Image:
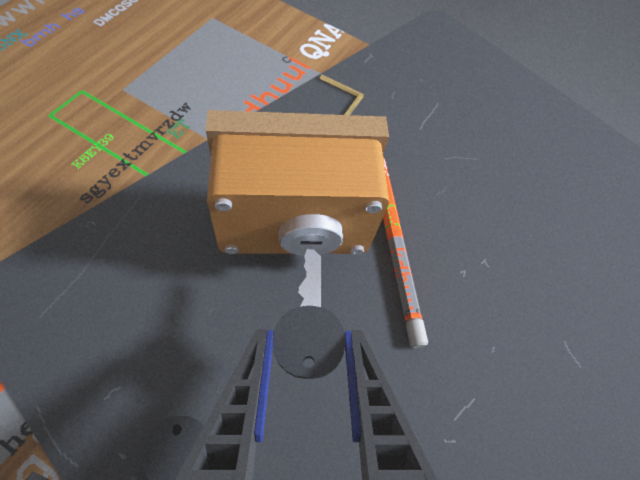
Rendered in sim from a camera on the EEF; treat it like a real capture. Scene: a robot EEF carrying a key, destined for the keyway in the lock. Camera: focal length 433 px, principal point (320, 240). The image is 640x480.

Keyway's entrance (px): (311, 242)
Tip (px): (310, 250)
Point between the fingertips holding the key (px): (309, 334)
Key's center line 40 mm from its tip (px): (308, 352)
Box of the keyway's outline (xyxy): [300, 241, 322, 244]
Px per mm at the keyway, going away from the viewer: 1.2
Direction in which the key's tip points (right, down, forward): [0.00, -0.87, 0.50]
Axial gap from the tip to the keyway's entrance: 0.0029 m
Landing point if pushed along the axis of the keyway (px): (309, 244)

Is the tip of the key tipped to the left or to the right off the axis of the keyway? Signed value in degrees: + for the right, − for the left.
2

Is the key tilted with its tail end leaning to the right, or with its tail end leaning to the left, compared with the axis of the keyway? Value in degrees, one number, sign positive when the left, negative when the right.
2

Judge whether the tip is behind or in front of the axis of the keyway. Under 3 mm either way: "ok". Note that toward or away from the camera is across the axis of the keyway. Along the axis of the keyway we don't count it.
ok

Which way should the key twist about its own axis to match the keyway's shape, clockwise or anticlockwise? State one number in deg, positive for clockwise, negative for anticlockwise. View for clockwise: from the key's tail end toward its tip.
4

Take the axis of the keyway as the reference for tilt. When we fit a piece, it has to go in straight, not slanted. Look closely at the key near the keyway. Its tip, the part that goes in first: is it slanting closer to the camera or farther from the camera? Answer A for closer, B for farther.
B

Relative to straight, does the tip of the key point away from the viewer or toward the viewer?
away
